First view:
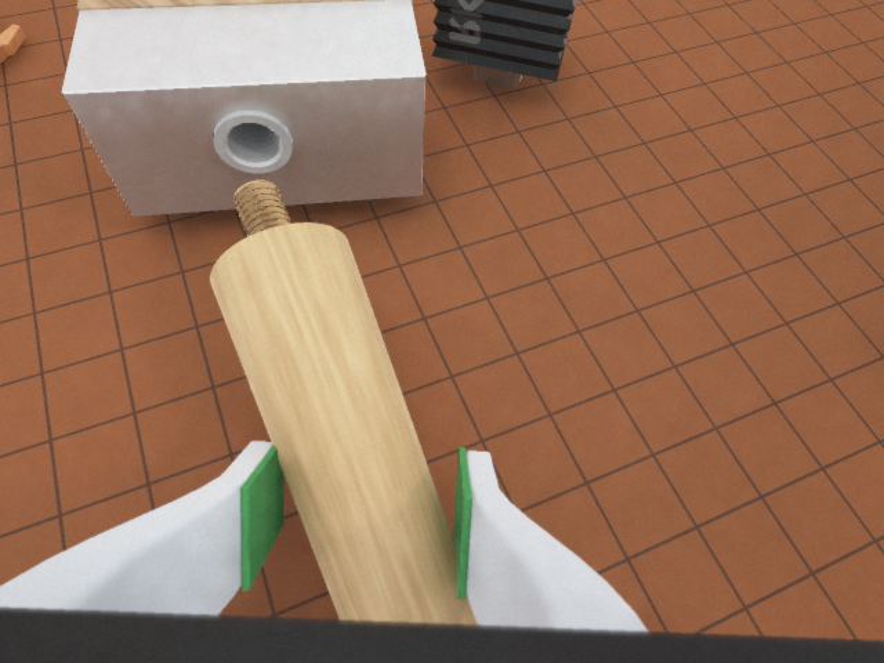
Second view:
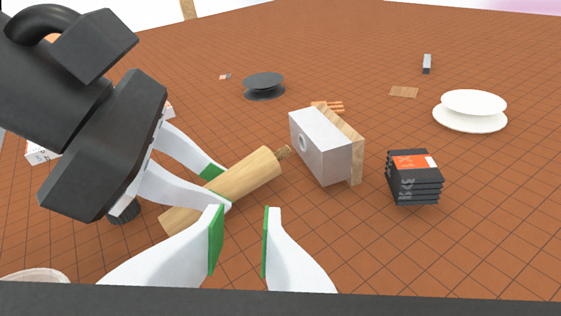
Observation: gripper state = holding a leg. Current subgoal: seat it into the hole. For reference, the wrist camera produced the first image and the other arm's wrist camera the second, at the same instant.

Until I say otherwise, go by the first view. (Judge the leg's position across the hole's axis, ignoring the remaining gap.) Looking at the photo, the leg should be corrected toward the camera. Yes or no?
Yes
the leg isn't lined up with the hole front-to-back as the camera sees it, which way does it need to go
forward, toward the camera
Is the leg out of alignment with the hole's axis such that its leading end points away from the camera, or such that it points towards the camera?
Towards
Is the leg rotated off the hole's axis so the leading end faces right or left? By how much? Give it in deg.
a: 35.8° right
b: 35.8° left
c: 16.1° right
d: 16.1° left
d
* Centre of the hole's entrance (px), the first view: (253, 145)
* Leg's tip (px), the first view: (256, 194)
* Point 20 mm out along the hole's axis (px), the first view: (253, 214)
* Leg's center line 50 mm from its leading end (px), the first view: (332, 401)
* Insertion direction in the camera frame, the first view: [-0.15, -0.87, 0.48]
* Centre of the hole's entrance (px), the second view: (301, 143)
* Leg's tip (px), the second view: (288, 149)
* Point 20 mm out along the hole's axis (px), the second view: (280, 149)
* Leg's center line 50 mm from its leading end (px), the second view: (241, 179)
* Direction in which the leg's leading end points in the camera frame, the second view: [0.80, -0.51, 0.32]
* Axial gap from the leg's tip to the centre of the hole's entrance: 12.7 mm
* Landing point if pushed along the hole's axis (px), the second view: (301, 145)
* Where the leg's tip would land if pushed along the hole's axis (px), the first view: (255, 152)
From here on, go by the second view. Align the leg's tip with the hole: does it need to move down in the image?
No
